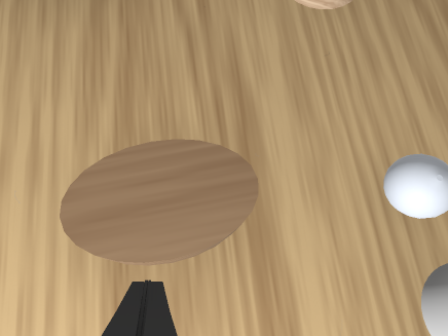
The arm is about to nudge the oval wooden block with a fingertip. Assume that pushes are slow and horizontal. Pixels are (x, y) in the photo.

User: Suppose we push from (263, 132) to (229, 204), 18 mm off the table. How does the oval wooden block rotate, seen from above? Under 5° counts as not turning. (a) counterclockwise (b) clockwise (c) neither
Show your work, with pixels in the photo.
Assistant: In the photo, it goes mostly down.
The center of mass is at (162, 203).
The push's line passes right of the center of mass.
Pushing down, right of the center of mass, turns it clockwise.
Answer: b
